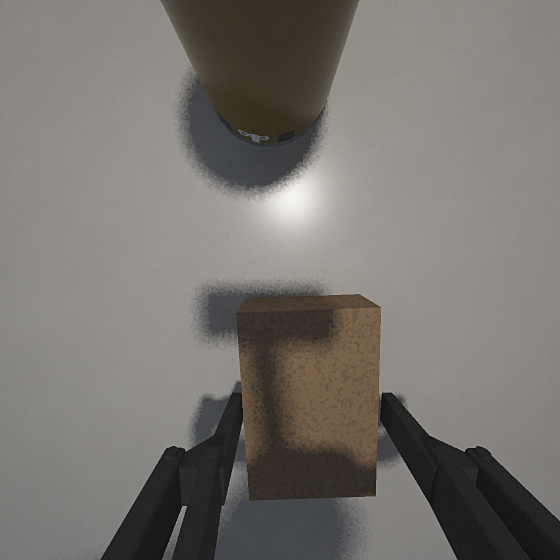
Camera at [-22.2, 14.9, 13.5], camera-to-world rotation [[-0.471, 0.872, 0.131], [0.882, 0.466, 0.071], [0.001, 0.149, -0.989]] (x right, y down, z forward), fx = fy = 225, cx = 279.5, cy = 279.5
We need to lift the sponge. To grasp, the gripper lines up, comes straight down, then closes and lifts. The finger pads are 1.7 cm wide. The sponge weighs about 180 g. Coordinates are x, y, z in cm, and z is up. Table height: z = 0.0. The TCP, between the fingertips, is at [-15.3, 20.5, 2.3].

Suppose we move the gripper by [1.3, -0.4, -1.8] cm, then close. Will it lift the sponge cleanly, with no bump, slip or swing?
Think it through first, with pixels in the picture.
Open fingertips: [232, 400] and [352, 400]
Their height above the table: 0.5 cm
Way in: a finger hits the sponge at [376, 445].
Answer: No

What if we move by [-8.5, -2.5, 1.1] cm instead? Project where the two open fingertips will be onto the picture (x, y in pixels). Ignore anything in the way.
[275, 247] and [446, 247]
